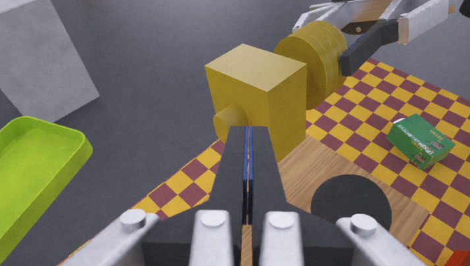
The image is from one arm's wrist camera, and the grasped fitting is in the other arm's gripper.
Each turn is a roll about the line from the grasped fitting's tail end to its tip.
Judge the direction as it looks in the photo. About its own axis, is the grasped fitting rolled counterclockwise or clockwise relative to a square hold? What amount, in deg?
Clockwise, 13.4°
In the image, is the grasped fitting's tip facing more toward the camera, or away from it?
Toward
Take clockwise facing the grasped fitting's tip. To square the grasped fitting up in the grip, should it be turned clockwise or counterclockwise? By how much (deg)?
Counterclockwise, 13.4°
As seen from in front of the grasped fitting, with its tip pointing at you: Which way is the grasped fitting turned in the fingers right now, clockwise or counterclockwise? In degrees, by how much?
Clockwise, 13.4°
